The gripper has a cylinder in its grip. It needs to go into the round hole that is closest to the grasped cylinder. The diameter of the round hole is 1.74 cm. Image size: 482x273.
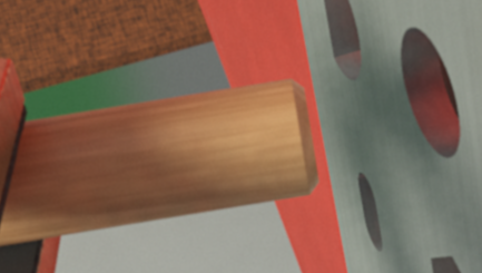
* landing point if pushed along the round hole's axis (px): x=428, y=99
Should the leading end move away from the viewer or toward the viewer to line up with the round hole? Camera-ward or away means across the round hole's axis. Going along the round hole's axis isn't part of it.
toward
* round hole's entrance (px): x=429, y=92
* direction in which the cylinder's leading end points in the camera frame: [0.99, -0.16, 0.02]
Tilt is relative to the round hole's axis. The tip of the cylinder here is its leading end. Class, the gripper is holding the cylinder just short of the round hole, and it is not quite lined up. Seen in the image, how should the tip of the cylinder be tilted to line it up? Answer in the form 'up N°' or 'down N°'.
up 8°
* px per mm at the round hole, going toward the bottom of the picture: 7.9
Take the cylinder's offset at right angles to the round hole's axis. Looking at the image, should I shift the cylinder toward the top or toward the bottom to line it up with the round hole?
Shift it toward the top of the image.
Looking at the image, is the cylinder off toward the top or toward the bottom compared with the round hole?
It's off toward the bottom of the image.
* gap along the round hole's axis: 16.1 mm
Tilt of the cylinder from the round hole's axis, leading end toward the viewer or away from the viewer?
toward
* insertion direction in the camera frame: [0.93, -0.27, 0.24]
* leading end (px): x=311, y=134
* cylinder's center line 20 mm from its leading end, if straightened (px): x=156, y=182
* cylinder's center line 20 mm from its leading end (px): x=152, y=160
